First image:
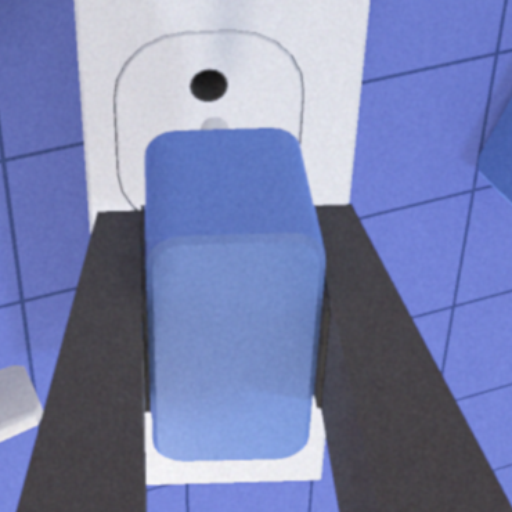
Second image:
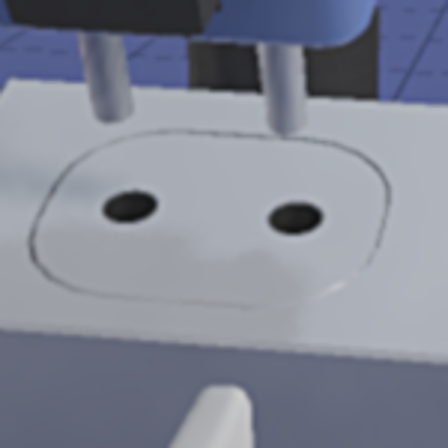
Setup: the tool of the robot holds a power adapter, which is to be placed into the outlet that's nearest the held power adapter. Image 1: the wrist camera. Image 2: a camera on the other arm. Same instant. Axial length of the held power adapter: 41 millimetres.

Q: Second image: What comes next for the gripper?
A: It's lined up and straight, so push it straight in.
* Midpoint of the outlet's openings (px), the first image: [208, 134]
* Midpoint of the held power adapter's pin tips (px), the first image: [213, 177]
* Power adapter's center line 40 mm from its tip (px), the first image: [232, 353]
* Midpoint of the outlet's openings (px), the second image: [212, 212]
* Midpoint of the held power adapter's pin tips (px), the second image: [200, 121]
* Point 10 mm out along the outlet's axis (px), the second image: [202, 139]
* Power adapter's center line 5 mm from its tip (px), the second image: [195, 81]
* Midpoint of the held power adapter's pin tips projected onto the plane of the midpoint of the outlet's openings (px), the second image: [213, 212]
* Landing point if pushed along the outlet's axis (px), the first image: [208, 135]
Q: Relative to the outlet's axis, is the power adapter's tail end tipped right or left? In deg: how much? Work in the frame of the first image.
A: 0 deg
